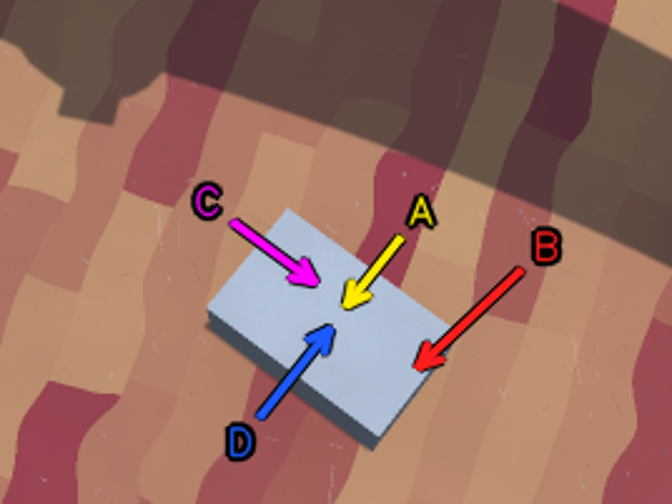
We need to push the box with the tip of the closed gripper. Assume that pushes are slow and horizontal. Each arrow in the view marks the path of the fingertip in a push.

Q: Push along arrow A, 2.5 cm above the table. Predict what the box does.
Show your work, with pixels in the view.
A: The push goes from (399, 238) to (347, 304).
In the view, it goes mostly down.
The center of mass is at (330, 331). Projected to the push's height, it's at (331, 324).
The push's line passes through the center of mass.
Pushing down, through the center of mass, slides it with almost no turn.
Answer: It slides along with almost no turn.
